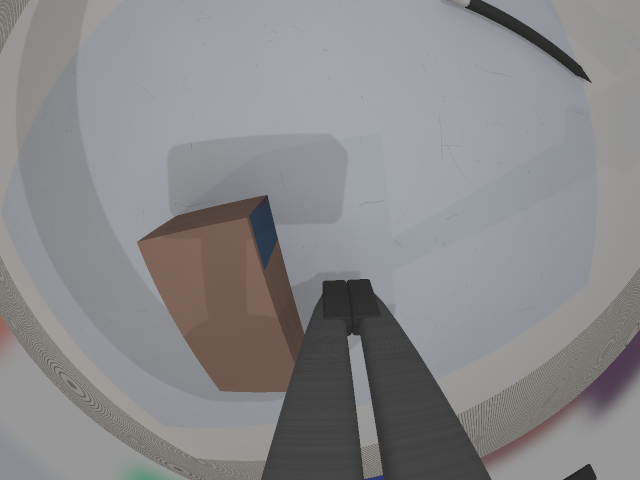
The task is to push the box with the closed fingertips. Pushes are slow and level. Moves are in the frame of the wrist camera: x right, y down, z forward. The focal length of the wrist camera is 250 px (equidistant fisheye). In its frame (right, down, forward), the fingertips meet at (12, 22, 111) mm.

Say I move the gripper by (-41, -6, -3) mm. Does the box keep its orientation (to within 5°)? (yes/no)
no
